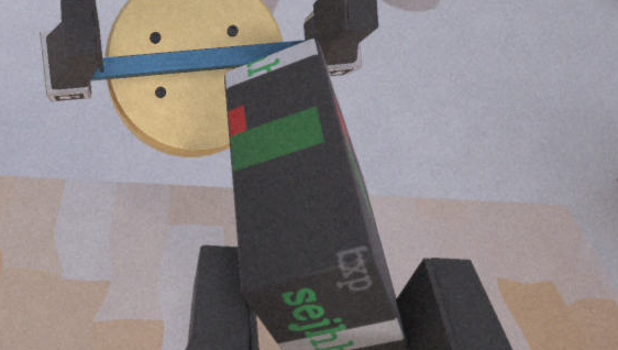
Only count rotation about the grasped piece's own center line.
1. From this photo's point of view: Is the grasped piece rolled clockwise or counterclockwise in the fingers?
counterclockwise

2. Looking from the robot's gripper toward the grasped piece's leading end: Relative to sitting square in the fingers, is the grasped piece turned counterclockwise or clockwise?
counterclockwise

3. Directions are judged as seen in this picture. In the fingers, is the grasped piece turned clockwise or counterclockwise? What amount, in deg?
30 degrees counterclockwise
